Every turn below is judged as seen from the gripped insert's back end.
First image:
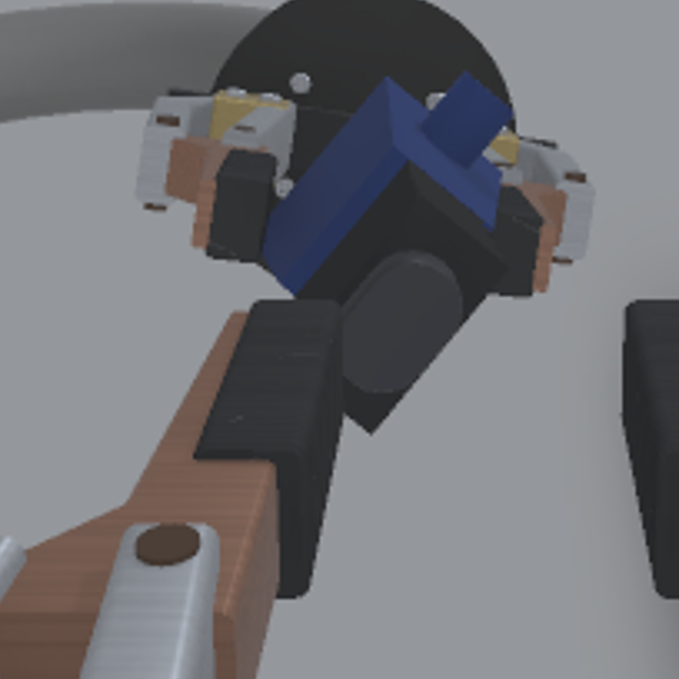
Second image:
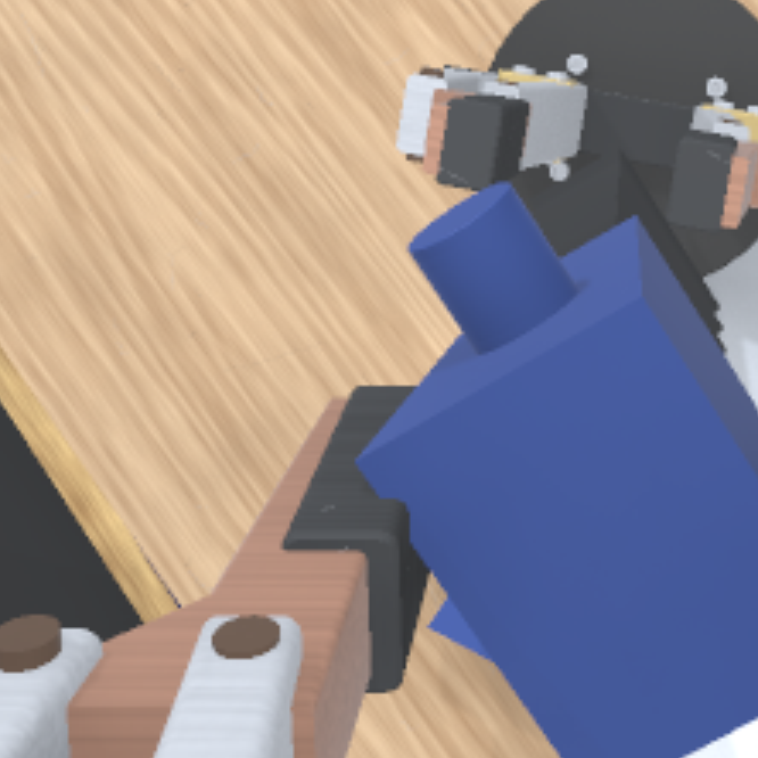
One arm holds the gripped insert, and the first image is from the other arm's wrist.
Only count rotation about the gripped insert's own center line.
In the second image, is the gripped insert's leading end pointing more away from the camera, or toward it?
away

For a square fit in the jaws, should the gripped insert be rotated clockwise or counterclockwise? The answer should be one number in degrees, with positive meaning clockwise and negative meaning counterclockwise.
31
